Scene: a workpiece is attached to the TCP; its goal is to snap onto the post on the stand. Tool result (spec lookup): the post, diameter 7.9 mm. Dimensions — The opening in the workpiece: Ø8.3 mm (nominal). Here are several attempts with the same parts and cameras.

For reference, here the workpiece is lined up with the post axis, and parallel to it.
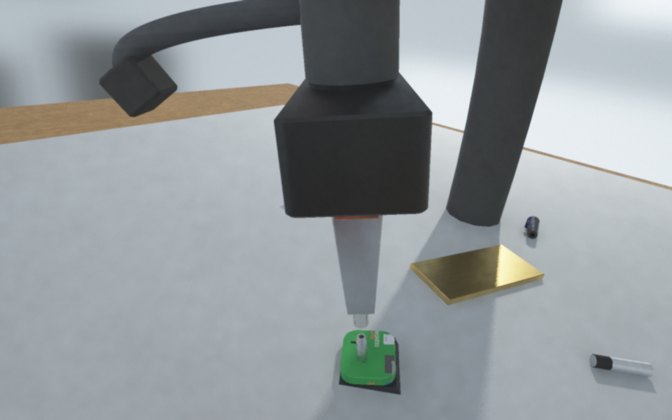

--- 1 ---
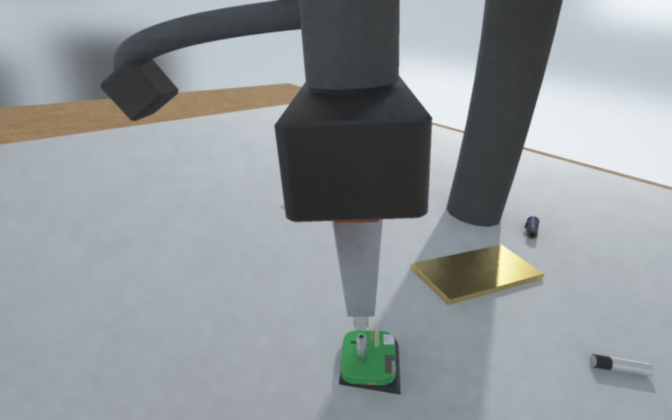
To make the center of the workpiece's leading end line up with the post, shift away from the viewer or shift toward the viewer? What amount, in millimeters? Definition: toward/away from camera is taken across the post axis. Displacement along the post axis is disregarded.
0.0 mm
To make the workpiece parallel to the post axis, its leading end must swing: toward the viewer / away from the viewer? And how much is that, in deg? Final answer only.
0°
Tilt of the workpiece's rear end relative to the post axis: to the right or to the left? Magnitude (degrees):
0°
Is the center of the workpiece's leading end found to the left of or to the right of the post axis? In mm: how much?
0.1 mm right

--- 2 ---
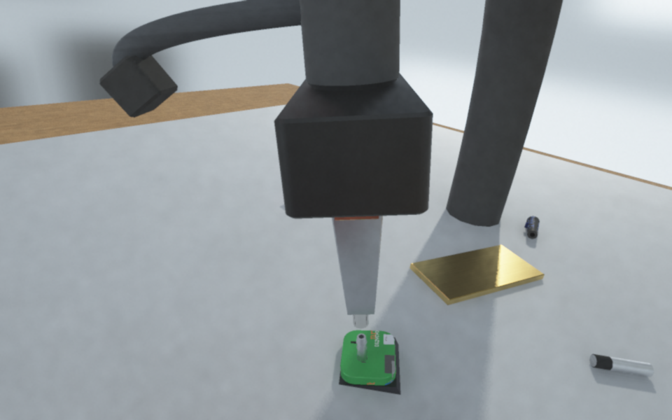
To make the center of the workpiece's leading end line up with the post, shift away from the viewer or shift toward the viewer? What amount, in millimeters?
0.1 mm away
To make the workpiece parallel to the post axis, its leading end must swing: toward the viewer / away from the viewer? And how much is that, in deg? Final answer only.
0°
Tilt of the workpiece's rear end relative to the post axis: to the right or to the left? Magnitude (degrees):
0°
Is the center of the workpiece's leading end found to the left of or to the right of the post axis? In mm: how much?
0.0 mm

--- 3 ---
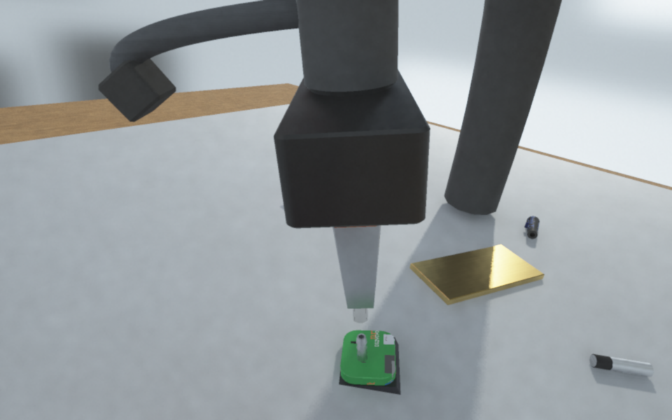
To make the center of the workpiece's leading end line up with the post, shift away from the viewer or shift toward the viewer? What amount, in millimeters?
5.6 mm toward
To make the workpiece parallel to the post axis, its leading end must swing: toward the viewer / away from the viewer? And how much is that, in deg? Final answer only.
6° away
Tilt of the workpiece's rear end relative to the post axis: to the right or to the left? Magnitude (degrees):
0°
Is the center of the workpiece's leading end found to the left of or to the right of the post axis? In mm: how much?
0.2 mm left

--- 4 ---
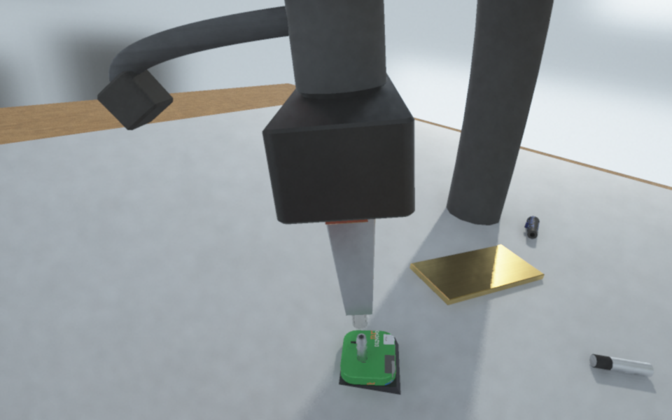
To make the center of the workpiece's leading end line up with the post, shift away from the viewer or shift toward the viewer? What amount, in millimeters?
3.6 mm toward
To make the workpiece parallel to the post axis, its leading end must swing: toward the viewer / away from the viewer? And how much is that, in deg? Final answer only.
1° away
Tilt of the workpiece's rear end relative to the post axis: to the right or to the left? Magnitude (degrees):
2° left
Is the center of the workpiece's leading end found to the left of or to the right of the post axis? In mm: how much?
0.6 mm left
